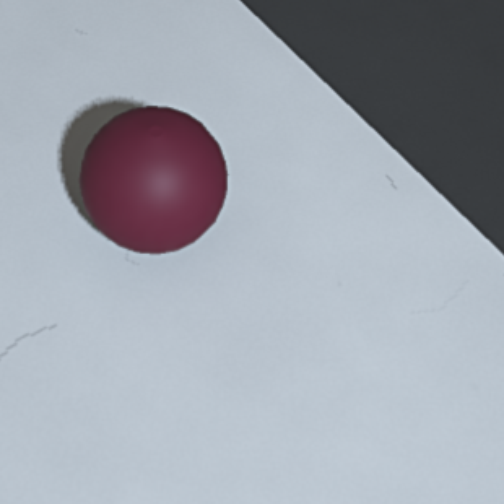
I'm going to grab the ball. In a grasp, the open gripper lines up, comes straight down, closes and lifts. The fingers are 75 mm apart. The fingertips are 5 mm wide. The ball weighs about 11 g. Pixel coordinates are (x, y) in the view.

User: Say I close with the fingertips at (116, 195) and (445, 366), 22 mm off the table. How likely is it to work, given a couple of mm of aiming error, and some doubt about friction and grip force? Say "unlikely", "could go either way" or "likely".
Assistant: unlikely
